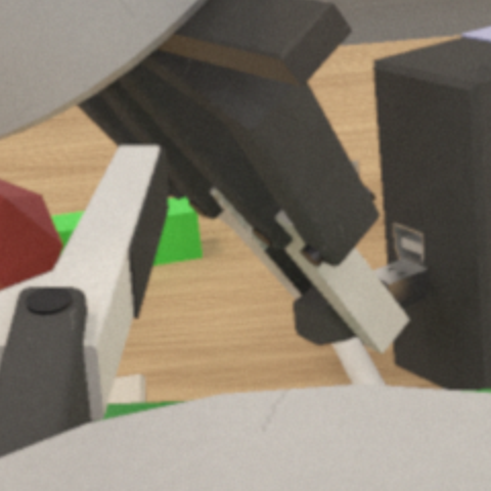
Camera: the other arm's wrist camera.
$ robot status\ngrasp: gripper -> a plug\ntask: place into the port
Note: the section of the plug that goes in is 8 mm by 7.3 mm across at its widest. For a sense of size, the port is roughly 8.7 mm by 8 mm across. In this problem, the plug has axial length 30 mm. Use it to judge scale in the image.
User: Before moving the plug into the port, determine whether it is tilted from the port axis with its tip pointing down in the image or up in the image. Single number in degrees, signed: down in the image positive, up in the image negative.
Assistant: 0

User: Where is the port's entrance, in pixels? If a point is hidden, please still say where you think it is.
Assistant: (408, 247)

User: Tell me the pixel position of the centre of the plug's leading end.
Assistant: (417, 279)

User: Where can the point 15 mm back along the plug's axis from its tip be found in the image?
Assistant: (363, 300)

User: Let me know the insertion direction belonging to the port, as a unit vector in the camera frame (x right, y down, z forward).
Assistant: [0.78, -0.23, 0.58]

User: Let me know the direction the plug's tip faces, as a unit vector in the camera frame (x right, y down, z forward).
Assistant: [0.78, -0.23, 0.58]

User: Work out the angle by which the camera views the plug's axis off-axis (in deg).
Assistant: 54

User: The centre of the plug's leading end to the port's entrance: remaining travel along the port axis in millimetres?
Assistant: 1 mm

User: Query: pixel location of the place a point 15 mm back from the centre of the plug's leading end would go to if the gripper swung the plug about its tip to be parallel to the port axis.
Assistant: (363, 300)

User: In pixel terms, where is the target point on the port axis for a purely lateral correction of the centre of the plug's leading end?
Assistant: (403, 248)

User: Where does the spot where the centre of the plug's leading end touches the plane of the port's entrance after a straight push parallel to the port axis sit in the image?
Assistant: (422, 277)
